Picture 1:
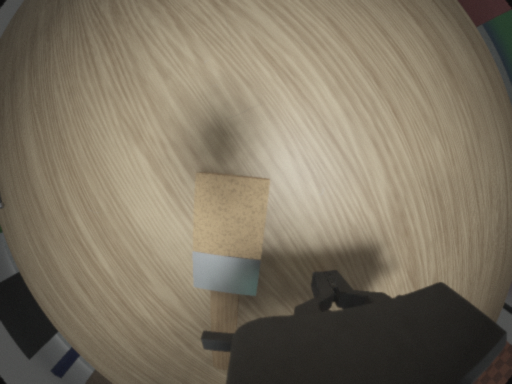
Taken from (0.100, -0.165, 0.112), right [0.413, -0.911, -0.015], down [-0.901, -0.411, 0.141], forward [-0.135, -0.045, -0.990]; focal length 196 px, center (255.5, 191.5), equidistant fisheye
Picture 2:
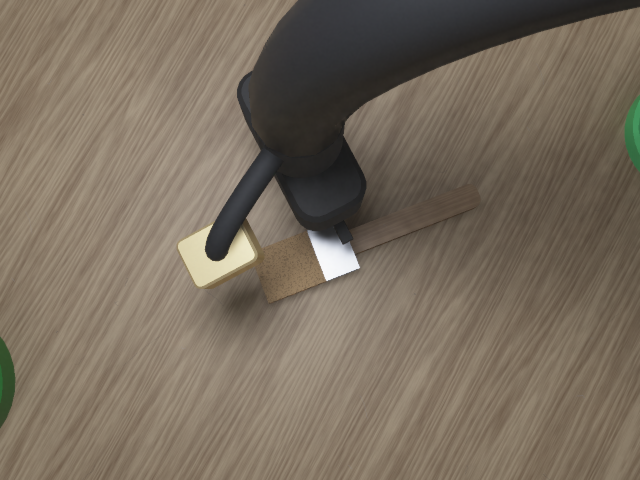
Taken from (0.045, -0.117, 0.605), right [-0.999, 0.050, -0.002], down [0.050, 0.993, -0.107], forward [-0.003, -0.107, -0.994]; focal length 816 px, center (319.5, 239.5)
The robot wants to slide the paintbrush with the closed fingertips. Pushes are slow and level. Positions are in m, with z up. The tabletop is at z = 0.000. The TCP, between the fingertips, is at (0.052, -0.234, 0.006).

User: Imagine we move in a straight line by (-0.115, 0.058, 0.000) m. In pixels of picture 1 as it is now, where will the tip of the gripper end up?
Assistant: (192, 347)

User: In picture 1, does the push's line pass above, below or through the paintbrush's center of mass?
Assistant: Below it

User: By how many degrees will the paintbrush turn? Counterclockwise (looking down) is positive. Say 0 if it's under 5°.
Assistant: -22

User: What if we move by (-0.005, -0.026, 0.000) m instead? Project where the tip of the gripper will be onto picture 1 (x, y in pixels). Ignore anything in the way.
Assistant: (349, 292)
